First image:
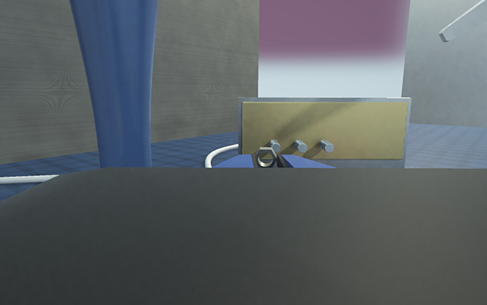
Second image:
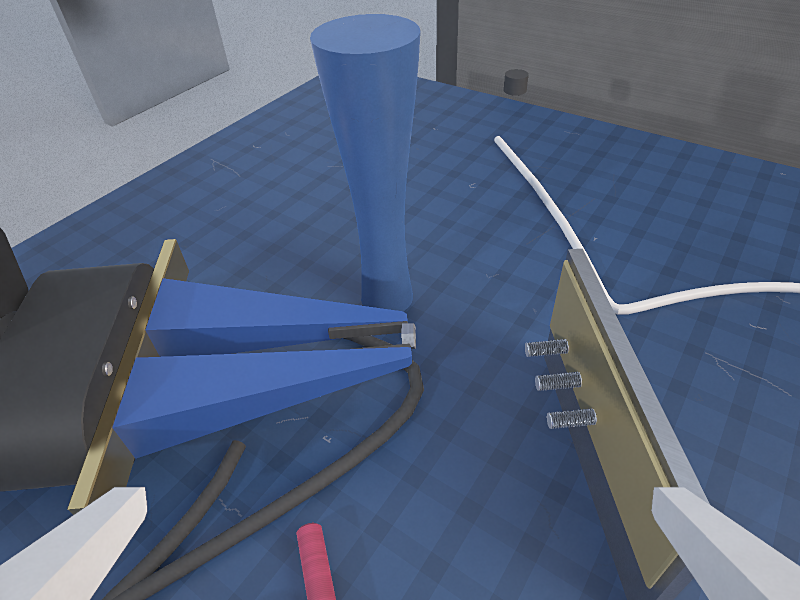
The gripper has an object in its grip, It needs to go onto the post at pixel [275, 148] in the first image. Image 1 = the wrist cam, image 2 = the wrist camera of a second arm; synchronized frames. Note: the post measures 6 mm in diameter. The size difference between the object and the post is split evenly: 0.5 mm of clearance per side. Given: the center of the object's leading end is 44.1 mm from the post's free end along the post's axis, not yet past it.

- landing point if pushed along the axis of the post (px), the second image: [521, 326]
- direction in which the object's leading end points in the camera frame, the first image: [0.12, -0.24, 0.96]
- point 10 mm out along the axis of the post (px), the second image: [501, 352]
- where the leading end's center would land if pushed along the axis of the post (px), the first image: [260, 142]
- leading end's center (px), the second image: [415, 336]
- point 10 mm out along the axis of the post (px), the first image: [277, 151]
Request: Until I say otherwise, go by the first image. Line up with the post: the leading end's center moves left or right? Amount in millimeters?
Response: 9.5 mm right
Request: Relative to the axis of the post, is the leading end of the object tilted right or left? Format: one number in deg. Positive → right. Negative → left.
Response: +7
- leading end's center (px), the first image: [265, 156]
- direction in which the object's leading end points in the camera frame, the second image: [1.00, -0.04, -0.09]
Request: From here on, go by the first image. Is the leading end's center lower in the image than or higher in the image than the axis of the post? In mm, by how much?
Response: 3.4 mm higher
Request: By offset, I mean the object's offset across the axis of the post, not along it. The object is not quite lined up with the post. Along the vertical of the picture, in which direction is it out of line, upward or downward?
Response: Upward
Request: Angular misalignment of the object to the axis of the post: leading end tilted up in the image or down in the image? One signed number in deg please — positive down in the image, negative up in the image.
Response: -3
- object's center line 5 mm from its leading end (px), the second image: [403, 336]
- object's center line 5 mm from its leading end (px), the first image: [265, 159]
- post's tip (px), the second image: [526, 349]
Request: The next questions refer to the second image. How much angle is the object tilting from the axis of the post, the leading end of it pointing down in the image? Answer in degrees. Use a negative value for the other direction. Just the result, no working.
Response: +3
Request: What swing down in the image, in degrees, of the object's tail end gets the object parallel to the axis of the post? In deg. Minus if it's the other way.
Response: +3
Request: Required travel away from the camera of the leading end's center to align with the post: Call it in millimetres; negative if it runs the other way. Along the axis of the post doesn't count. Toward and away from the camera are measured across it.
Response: -3.5
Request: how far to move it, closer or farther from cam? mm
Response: closer, 3.5 mm
